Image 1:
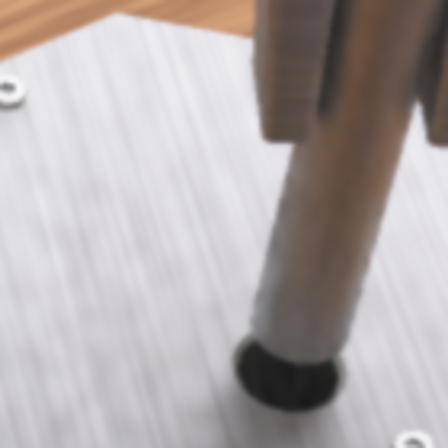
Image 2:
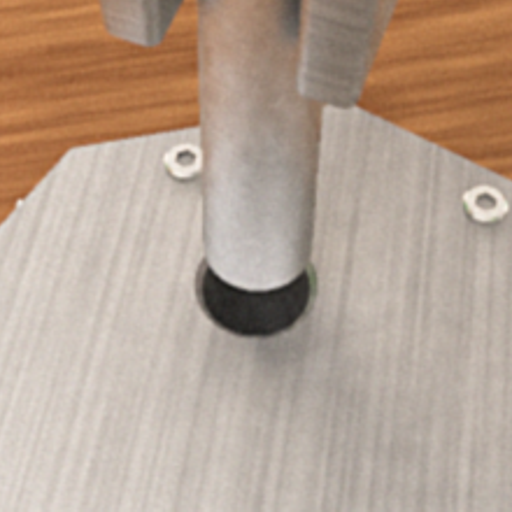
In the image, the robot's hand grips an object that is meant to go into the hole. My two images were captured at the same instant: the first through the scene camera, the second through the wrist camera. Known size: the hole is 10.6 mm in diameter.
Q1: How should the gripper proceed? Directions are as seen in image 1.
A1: It's lined up and straight, so guide it straight in.
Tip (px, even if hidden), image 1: x=298, y=330
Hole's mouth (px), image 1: x=289, y=368
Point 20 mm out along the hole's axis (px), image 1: x=322, y=241
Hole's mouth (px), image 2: x=256, y=283
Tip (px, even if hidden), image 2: x=257, y=247
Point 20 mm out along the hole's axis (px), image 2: x=260, y=154
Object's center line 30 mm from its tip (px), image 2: x=263, y=27
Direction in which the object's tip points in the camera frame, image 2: [-0.02, 0.72, 0.69]
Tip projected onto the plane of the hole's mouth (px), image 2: x=256, y=283
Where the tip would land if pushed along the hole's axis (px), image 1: x=288, y=368
